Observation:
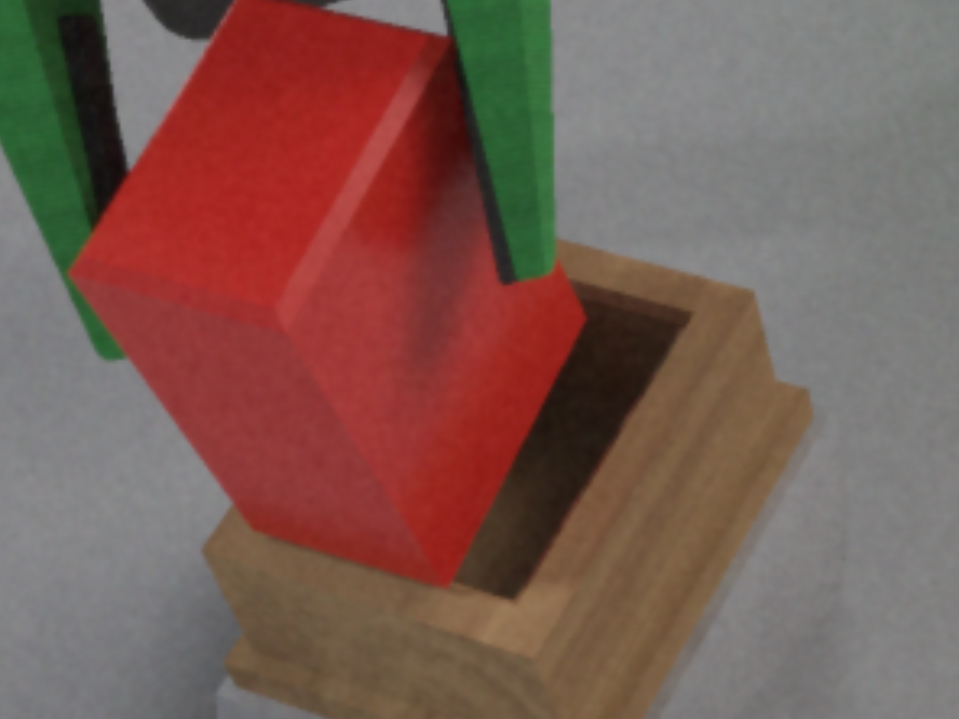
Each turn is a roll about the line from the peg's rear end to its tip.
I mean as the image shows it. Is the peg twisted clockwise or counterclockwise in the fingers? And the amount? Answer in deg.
29.9 degrees clockwise
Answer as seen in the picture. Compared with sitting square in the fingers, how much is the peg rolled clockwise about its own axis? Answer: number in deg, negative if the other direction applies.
29.9
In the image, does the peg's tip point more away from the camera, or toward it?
Away
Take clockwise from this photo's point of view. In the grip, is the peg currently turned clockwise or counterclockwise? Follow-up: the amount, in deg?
29.9 degrees clockwise
